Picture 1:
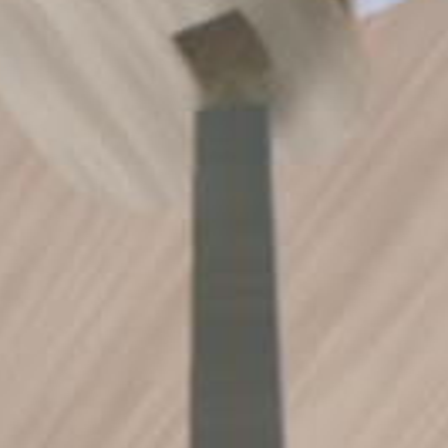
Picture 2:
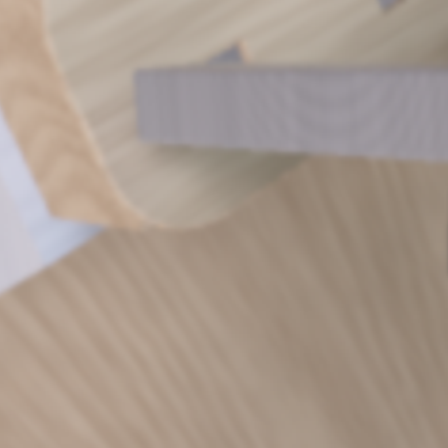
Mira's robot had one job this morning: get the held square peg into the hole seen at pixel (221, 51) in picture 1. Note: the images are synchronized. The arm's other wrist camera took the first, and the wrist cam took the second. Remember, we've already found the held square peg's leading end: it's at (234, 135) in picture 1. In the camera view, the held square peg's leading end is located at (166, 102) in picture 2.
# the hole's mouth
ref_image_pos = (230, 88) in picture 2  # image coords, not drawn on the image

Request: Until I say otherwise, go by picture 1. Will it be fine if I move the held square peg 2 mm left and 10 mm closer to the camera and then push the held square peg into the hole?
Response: No. Roll the held square peg 22 degrees counterclockwise, as seen from its tail end. Then make that move, and push it straight in.
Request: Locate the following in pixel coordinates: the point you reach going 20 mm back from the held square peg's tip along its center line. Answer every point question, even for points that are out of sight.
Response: (236, 267)
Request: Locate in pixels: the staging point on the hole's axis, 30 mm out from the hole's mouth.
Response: (219, 260)
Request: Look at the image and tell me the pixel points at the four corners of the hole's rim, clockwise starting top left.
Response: (165, 37), (239, 8), (275, 65), (203, 93)
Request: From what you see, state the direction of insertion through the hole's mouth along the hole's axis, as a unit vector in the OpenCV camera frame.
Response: [0.03, -0.67, 0.74]
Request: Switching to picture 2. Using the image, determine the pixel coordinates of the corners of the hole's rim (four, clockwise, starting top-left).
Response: (188, 72), (243, 39), (270, 104), (217, 138)
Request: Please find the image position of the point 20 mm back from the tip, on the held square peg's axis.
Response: (271, 105)
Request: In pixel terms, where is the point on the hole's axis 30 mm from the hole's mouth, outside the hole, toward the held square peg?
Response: (390, 88)
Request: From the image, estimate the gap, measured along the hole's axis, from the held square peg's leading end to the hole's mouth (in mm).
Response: 2
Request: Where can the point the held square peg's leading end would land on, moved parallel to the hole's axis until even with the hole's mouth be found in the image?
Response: (157, 102)
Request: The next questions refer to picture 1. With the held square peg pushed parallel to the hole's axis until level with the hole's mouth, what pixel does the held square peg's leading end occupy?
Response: (234, 122)
